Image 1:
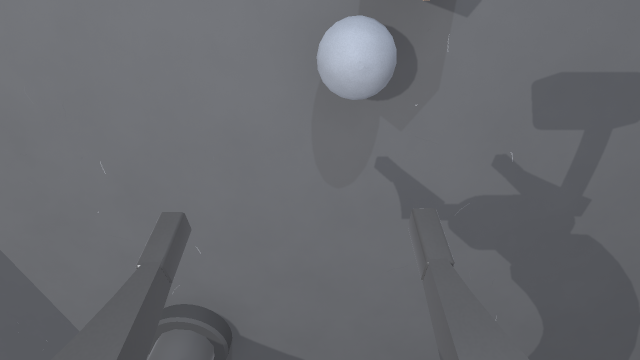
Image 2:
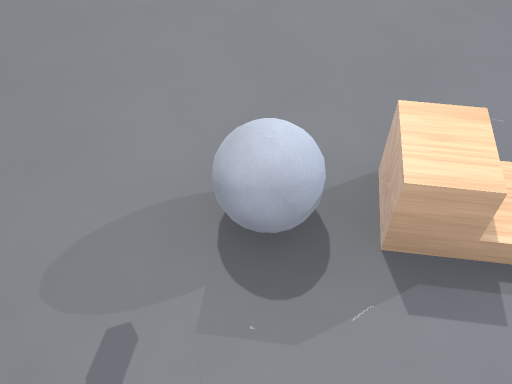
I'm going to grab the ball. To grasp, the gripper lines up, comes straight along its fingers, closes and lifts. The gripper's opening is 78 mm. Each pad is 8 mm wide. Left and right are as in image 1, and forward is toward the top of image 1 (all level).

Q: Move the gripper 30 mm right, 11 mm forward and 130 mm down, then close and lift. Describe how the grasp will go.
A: It slips out as the fingers close.

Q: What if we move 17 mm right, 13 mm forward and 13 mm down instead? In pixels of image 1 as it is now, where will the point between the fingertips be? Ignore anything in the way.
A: (346, 171)

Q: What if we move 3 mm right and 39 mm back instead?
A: (307, 299)
